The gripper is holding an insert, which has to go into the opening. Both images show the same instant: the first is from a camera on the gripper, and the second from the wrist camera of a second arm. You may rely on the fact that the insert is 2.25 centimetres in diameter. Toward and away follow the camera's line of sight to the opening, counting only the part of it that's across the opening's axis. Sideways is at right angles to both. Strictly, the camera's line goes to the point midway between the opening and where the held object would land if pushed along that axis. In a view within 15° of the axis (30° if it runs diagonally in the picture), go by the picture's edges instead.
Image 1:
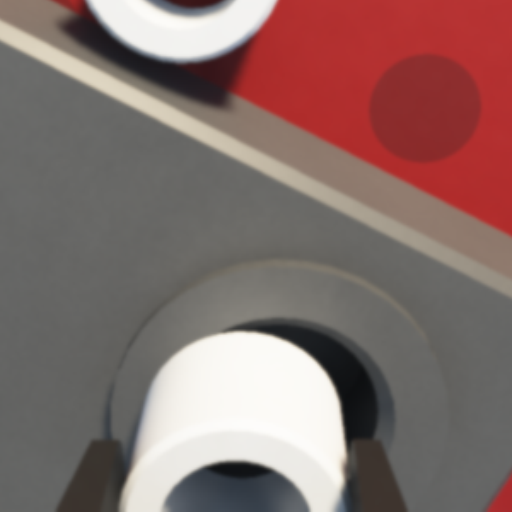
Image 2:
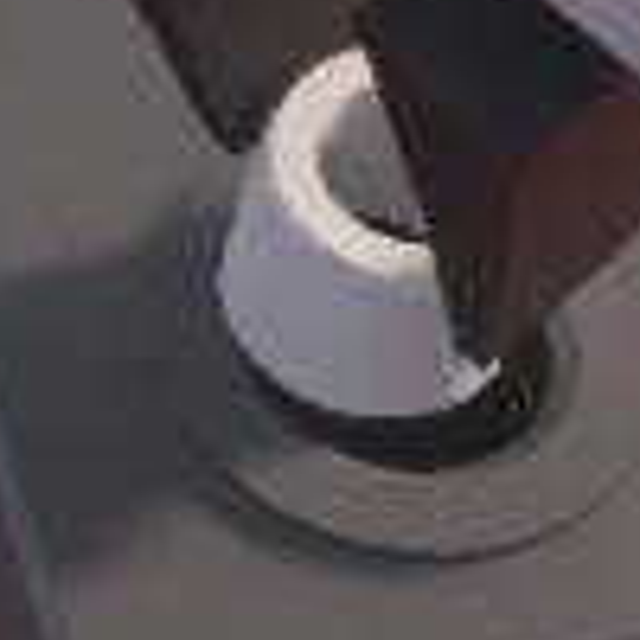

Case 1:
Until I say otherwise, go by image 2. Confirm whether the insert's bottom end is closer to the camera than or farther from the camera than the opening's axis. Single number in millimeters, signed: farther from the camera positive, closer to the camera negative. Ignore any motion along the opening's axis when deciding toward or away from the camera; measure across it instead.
2.1
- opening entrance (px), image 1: [279, 423]
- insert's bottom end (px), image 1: [242, 422]
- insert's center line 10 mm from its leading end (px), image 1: [238, 480]
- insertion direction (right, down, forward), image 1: [0.00, -0.23, 0.97]
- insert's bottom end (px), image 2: [368, 292]
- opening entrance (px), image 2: [407, 331]
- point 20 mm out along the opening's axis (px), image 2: [470, 174]
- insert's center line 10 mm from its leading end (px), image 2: [397, 216]
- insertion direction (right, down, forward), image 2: [-0.01, 0.50, 0.86]
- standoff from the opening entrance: 0.1 mm
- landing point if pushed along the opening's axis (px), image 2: [368, 293]
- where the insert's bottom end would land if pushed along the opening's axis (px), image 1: [242, 421]
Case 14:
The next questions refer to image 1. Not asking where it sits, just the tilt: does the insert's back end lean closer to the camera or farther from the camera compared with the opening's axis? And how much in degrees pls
0.0°
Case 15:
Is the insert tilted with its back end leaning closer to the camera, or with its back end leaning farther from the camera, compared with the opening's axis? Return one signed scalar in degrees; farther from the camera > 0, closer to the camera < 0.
0.0
